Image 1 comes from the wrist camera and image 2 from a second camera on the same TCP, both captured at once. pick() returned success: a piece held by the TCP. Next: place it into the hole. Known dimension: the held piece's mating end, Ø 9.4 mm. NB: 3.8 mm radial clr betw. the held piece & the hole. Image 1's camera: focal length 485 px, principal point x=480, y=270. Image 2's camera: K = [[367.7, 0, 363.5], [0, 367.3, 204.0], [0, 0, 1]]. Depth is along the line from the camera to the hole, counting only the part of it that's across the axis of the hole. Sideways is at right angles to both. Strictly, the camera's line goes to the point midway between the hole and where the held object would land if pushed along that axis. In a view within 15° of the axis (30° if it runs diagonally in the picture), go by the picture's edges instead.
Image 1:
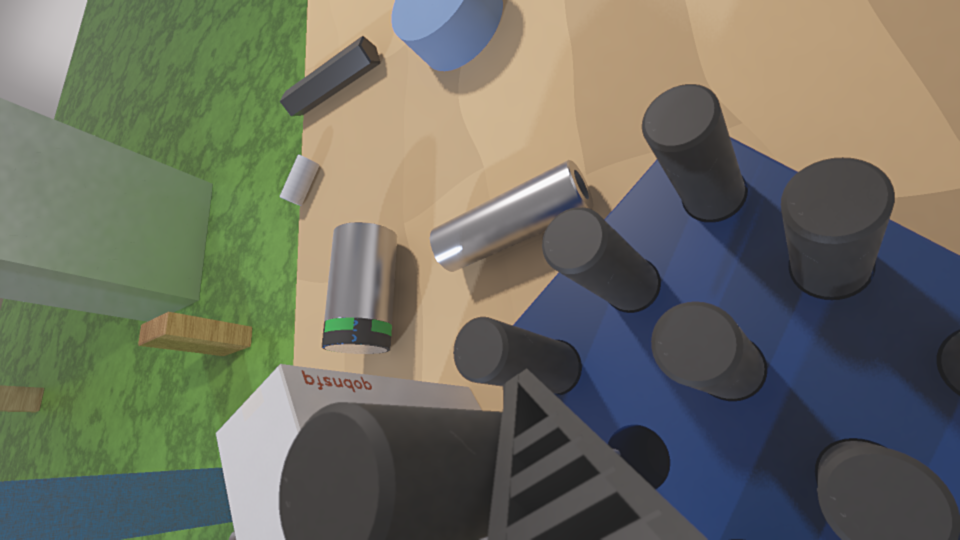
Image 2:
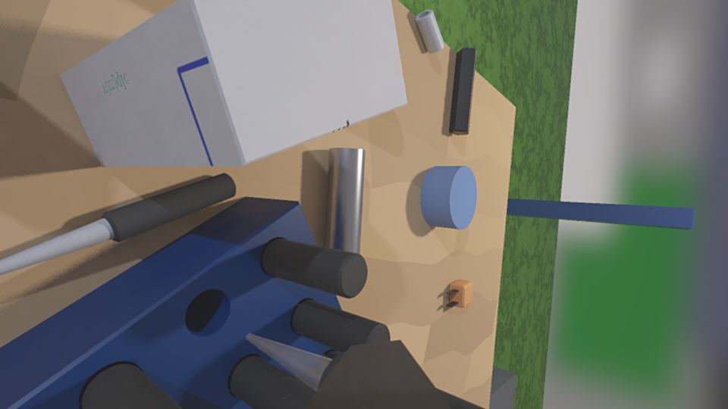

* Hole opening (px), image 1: x=637, y=457
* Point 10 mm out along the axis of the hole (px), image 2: x=223, y=319
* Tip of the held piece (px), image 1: x=616, y=454
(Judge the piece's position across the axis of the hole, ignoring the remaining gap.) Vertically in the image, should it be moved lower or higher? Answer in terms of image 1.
Lower
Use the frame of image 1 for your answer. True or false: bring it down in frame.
True
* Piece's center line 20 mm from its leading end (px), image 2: x=287, y=356
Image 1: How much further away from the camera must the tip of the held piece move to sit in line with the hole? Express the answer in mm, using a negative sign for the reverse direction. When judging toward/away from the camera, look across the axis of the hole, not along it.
2.4
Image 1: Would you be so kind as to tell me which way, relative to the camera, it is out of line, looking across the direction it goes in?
Toward the camera
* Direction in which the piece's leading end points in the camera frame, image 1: [0.55, 0.26, 0.79]
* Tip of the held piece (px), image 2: x=248, y=336
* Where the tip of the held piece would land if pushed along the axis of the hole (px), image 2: x=212, y=318
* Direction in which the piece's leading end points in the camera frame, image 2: [-0.77, -0.07, 0.63]
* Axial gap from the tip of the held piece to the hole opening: 22.8 mm
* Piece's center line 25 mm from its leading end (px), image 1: x=572, y=459
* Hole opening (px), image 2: x=208, y=312
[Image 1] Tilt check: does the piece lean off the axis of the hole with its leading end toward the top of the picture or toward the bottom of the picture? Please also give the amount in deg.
0 deg
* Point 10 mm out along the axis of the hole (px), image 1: x=625, y=459
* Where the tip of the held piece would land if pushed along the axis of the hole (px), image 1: x=644, y=450
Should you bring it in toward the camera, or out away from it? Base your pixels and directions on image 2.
In toward the camera
